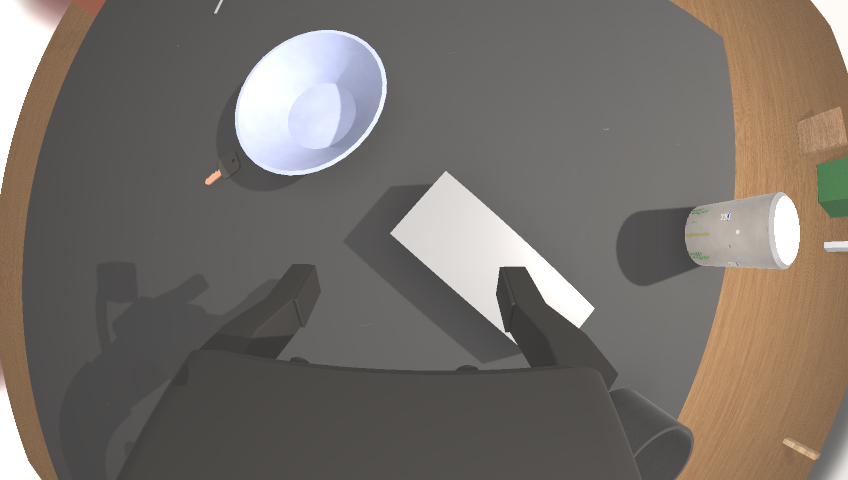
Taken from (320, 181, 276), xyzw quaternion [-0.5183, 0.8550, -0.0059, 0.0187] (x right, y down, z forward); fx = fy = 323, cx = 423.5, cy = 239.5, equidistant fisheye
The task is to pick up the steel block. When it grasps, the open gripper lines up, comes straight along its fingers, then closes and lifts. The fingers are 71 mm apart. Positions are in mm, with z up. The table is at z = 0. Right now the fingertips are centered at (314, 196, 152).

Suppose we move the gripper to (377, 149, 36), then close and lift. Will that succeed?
No

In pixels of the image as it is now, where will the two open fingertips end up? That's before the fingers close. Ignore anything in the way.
(389, 162) and (481, 163)

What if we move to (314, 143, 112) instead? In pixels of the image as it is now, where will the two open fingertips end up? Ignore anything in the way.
(433, 223) and (565, 225)

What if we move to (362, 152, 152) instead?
(361, 125) and (532, 127)
